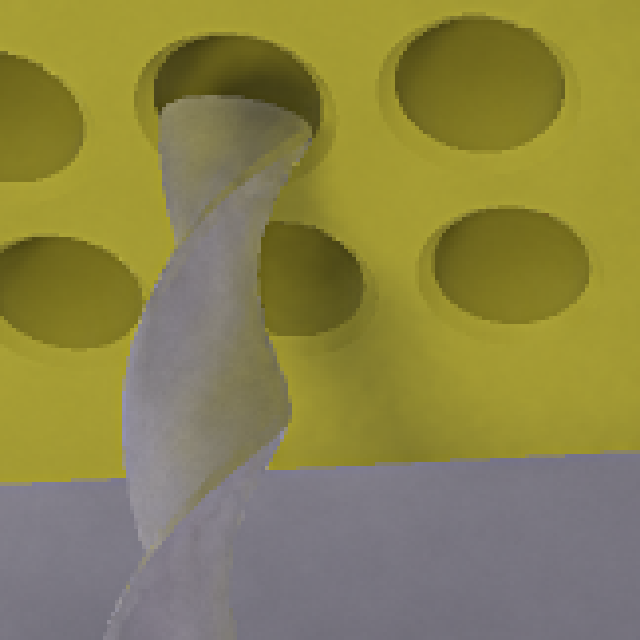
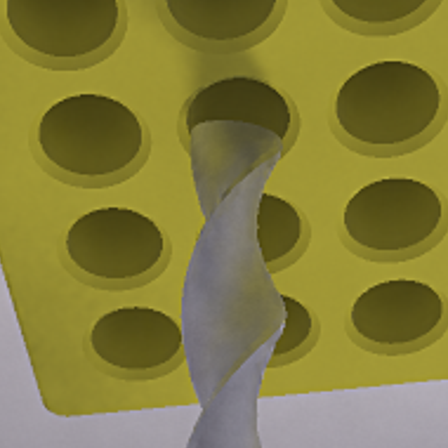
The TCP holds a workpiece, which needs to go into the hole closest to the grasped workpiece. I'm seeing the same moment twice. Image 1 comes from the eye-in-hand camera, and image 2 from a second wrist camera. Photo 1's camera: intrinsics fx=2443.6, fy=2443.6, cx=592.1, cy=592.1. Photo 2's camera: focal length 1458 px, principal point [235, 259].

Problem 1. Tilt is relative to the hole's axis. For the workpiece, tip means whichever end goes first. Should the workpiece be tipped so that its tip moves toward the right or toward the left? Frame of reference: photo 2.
Its tip should move toward the left.

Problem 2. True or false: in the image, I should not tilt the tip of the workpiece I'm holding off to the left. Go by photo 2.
False
